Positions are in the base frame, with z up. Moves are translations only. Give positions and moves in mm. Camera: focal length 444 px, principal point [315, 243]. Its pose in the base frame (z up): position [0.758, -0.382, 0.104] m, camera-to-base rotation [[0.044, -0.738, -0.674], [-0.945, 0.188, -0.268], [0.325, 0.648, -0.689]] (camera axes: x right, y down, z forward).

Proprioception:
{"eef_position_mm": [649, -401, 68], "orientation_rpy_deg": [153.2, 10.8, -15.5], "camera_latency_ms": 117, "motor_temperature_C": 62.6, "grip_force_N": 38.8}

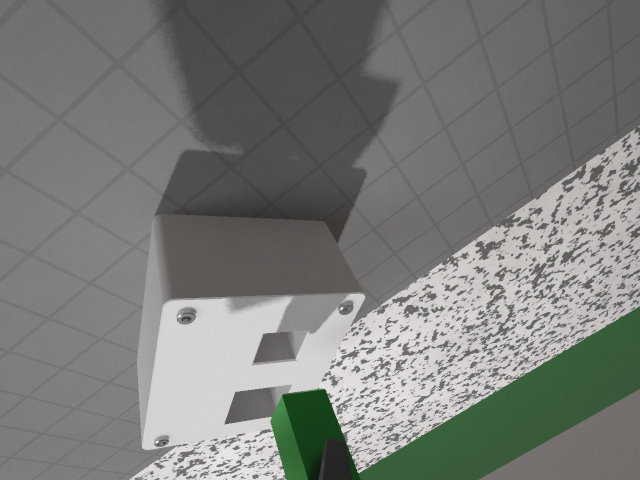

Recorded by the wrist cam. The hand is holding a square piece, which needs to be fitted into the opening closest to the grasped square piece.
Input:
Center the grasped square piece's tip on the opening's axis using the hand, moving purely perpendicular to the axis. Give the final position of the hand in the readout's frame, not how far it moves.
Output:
[649, -402, 68]

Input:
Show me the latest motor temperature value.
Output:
62.6 C
